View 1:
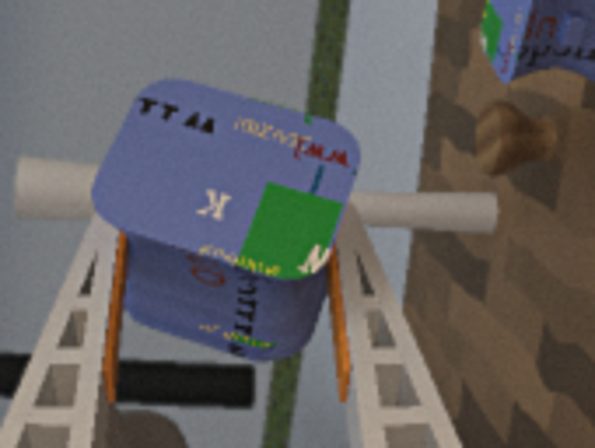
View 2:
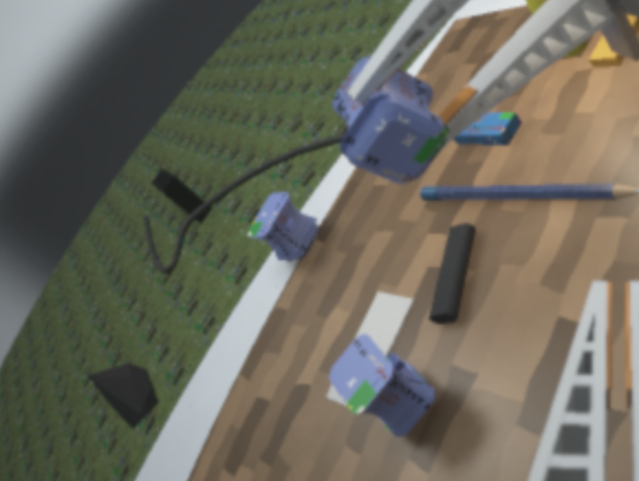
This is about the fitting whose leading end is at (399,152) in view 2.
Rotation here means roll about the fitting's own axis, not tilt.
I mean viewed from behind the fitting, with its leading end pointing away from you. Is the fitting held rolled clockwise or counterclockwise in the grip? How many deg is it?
clockwise, 19 degrees
